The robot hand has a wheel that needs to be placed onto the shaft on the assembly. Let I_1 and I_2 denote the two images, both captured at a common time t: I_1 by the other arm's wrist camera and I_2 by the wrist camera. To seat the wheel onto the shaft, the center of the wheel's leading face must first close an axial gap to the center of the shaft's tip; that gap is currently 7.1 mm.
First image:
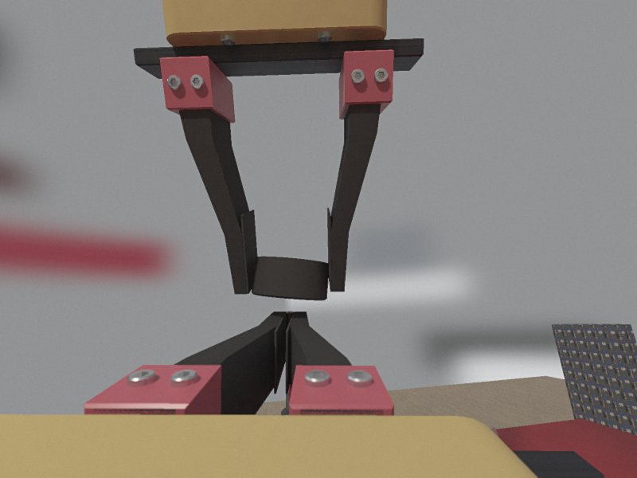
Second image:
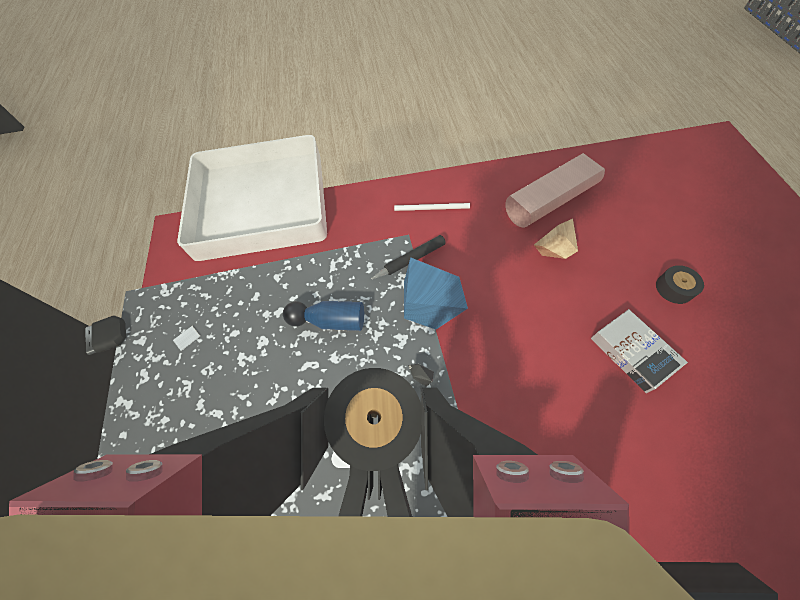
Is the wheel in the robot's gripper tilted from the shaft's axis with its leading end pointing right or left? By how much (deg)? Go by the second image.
left, 4°
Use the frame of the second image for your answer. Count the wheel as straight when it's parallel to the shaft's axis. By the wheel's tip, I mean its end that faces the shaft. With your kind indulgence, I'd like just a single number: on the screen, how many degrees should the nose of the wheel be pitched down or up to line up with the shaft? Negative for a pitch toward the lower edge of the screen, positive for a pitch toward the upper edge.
+10°
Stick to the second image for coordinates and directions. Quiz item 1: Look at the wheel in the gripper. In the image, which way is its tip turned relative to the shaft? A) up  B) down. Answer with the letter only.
B
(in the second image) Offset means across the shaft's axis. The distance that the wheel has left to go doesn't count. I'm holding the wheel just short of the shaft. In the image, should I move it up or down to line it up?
up
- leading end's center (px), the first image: [289, 297]
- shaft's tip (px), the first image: [289, 311]
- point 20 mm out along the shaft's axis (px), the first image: [289, 268]
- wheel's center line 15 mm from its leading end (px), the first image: [292, 263]
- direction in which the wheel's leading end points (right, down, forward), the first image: [-0.08, 0.99, -0.14]
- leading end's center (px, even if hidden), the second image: [373, 420]
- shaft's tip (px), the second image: [374, 413]
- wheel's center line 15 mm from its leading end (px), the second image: [373, 417]
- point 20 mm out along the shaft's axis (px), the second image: [370, 418]
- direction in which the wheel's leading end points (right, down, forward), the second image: [-0.08, 0.36, 0.93]
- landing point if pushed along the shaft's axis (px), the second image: [374, 418]
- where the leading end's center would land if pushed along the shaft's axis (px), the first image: [289, 312]
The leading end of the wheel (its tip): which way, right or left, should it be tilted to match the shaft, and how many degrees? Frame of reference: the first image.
Right, 5°
